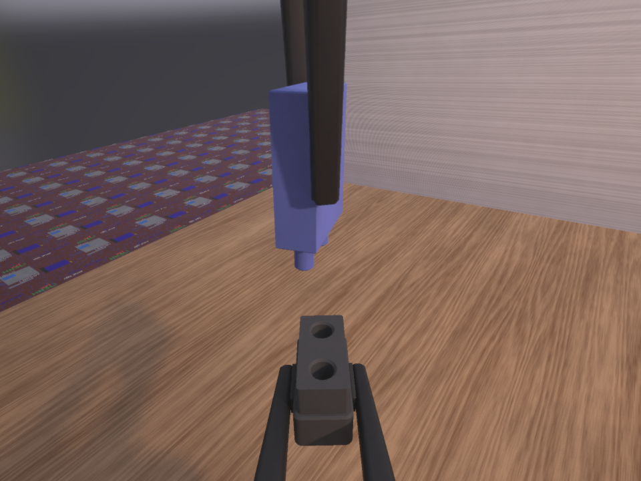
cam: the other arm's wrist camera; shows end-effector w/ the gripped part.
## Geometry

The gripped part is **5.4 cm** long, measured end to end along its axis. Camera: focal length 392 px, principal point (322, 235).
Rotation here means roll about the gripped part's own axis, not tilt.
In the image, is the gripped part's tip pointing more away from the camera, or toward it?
away
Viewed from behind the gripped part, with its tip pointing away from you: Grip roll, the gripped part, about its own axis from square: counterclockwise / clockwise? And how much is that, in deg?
26.8 deg clockwise
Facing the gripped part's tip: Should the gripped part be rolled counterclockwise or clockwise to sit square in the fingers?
clockwise
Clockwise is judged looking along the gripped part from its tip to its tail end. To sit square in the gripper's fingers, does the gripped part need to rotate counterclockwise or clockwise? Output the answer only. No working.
clockwise
